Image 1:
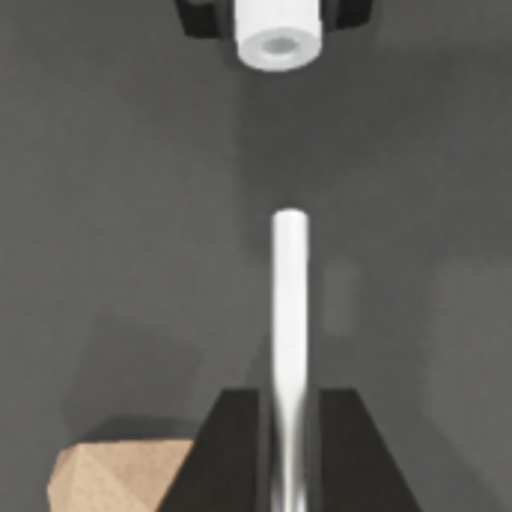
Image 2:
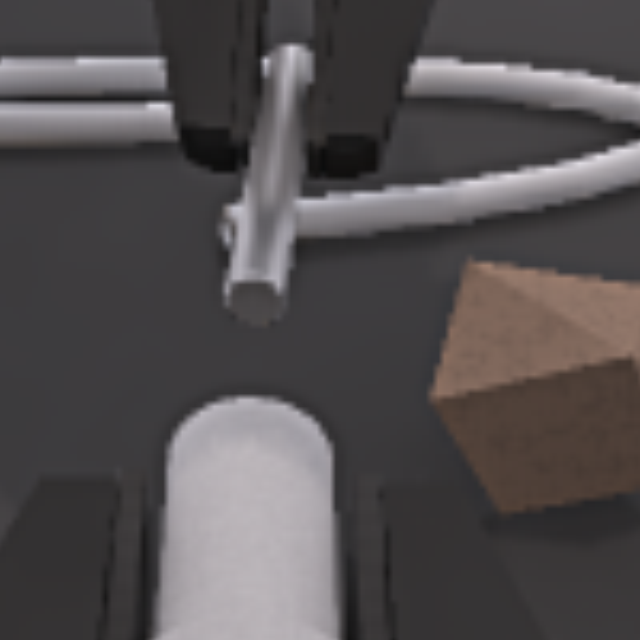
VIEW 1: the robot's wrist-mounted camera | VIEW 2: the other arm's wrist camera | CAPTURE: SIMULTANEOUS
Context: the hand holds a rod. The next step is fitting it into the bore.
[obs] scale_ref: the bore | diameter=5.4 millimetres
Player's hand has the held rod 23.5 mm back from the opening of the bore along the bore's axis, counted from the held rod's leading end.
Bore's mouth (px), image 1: (279, 49)
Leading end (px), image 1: (290, 214)
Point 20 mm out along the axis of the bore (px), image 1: (288, 187)
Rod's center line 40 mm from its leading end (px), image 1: (288, 482)
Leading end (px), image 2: (254, 301)
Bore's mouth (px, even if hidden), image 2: (250, 464)
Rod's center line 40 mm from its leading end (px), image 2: (287, 91)
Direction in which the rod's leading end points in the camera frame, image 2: [-0.08, 0.68, -0.73]
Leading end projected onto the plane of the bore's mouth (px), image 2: (250, 479)
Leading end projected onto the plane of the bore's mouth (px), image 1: (279, 54)

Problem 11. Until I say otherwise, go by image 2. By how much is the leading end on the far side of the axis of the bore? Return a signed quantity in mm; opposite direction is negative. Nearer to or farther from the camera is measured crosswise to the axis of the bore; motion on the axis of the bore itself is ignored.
1.4

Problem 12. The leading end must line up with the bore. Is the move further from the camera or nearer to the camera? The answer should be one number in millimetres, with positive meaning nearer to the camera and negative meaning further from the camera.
1.4

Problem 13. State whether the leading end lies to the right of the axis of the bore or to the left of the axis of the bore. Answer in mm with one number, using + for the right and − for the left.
0.0

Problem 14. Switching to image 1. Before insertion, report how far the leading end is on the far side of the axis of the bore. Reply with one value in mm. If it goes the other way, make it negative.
1.4

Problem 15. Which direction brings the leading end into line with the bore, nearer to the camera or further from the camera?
Nearer
